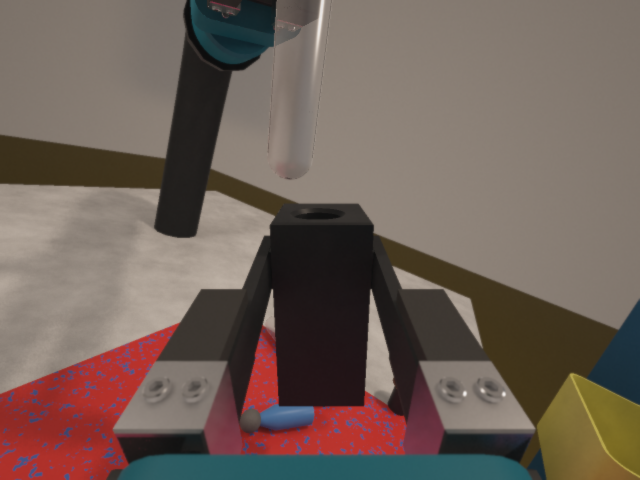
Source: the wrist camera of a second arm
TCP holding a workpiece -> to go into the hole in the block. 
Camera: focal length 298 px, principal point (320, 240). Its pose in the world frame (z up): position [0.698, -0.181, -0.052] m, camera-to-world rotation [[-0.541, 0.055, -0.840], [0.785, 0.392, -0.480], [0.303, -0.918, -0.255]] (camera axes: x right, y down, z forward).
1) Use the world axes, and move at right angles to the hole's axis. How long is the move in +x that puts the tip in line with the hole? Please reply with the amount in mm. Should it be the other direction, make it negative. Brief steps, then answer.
Move right ≈ 14.1 mm, along [-0.59, 0.75, 0.30]
Move away from the camera ≈ -9.0 mm, along [-0.79, -0.62, 0.01]
x: 14.1 × -0.59 + -9.0 × -0.79 = -1.2 mm
So: -1.2

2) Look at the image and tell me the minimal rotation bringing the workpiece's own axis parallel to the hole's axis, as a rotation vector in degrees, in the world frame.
[10, 0, -2]

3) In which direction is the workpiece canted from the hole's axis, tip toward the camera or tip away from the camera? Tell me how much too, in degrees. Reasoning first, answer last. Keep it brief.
Tip at (288, 178)
50 mm back along its center line: (299, 62)
If it were straight, that would be at (284, 64)
The difference has a component of 3.7 px toward the camera
At about 0.63 px/mm, that's 3.7 / 0.63 = 5.9 mm
Its rear end leans asin(5.9 / 50) = 7° that way, so its tip points away from the camera
So: Away, 7°

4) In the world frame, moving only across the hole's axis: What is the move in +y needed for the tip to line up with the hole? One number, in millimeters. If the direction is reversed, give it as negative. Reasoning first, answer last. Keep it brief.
Move right ≈ 14.1 mm, along [-0.59, 0.75, 0.30]
Move away from the camera ≈ -9.0 mm, along [-0.79, -0.62, 0.01]
y: 14.1 × 0.75 + -9.0 × -0.62 = 16.2 mm
So: 16.2

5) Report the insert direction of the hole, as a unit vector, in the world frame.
[-0.19, 0.23, -0.95]

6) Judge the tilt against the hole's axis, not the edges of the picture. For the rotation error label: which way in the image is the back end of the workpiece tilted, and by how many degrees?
Right, 7°

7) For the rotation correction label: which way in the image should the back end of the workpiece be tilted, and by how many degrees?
Left, 7°

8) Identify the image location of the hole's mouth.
(317, 213)

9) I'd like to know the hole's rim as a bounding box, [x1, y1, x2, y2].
[294, 208, 341, 218]

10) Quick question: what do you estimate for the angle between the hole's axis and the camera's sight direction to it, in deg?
78°

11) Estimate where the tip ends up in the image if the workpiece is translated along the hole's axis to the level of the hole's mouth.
(289, 210)
